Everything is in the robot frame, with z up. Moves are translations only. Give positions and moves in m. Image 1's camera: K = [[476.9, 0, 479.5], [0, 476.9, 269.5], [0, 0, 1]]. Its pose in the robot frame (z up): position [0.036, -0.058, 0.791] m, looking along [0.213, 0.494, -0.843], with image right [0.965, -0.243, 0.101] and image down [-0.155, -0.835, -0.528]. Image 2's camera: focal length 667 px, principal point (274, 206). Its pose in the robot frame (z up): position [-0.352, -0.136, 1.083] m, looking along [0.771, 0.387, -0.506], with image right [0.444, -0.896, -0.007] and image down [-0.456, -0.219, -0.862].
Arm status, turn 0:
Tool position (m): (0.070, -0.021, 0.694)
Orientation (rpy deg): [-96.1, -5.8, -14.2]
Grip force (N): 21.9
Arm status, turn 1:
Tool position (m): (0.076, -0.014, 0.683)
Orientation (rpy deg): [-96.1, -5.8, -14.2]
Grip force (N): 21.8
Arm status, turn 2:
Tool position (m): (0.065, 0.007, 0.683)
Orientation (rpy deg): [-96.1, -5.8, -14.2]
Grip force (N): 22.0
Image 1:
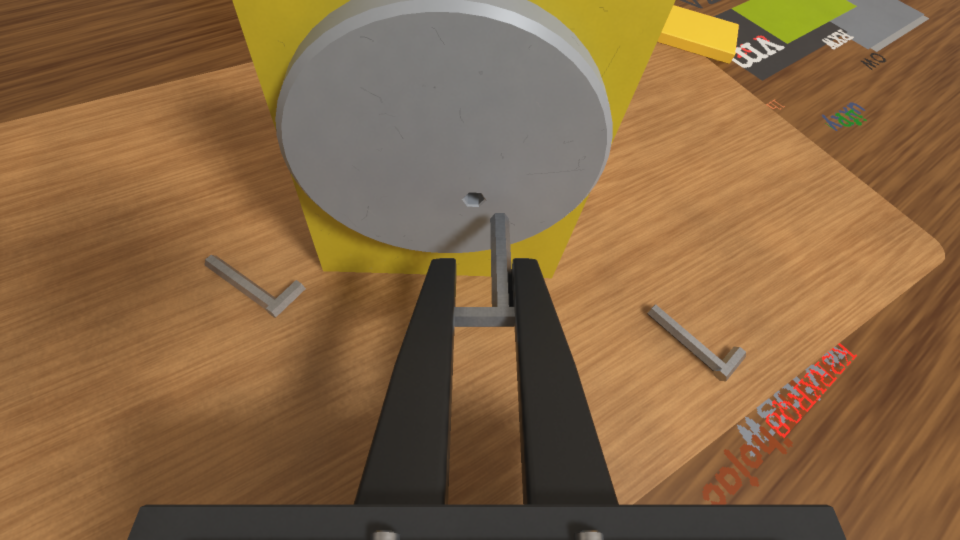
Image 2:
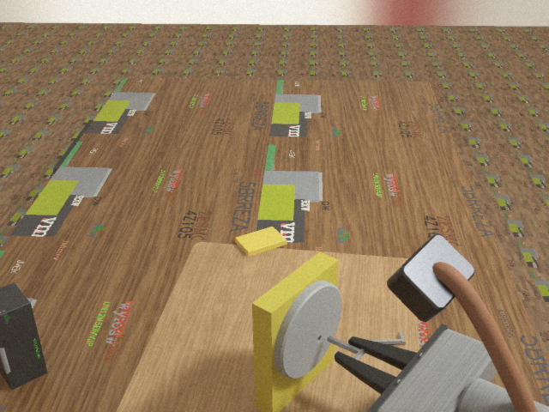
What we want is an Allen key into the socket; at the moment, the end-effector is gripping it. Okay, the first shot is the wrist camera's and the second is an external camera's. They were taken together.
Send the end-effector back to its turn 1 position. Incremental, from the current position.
(0.011, -0.021, 0.000)
